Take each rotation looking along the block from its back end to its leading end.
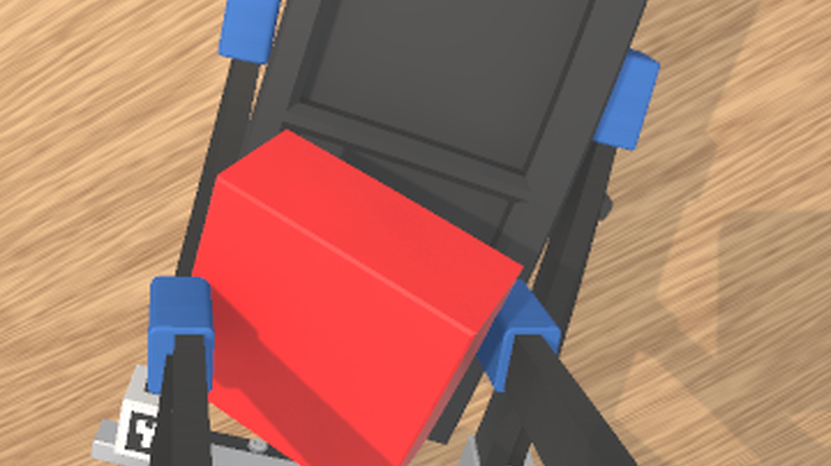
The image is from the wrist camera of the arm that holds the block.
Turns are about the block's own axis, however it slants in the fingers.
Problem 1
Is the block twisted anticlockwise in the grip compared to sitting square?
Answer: no
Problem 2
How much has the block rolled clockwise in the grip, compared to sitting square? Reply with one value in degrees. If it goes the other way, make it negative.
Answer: 11
